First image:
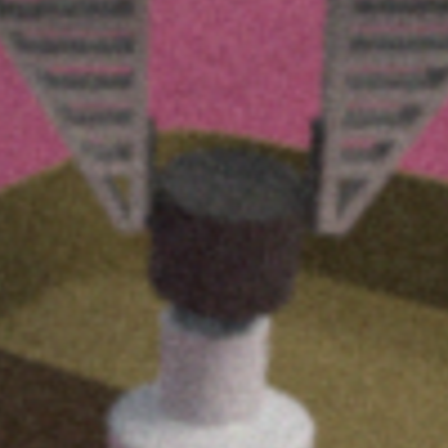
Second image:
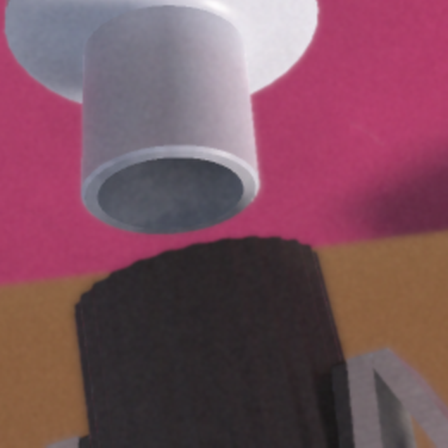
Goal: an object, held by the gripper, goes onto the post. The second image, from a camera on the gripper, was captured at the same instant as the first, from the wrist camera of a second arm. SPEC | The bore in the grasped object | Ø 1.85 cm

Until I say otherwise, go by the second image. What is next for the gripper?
Swing the object's tail end 8 deg to the left and 6 deg nearer to the camera, pivoting on its leading end. Shift the object 2.1 mm to the left and 3.3 mm nearer to the camera. Then guide it straight on.
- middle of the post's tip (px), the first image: (214, 316)
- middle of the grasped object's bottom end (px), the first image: (219, 281)
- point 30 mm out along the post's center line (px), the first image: (222, 140)
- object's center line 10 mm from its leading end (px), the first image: (227, 227)
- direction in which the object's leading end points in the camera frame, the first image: [0.01, 0.85, 0.52]
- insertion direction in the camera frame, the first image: [0.05, 0.92, 0.38]
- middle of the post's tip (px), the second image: (171, 194)
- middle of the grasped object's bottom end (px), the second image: (198, 287)
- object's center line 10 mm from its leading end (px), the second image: (220, 400)
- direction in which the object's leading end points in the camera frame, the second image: [-0.22, -0.79, 0.57]
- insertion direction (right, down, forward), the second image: [-0.10, -0.75, 0.66]
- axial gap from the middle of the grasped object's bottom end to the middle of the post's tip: 7.8 mm
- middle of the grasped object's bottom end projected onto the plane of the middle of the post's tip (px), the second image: (193, 209)
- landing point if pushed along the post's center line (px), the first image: (217, 326)

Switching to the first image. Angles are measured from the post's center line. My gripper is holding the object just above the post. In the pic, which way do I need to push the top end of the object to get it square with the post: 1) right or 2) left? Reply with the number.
2

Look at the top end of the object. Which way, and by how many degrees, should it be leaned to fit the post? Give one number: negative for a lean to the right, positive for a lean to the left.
+4°
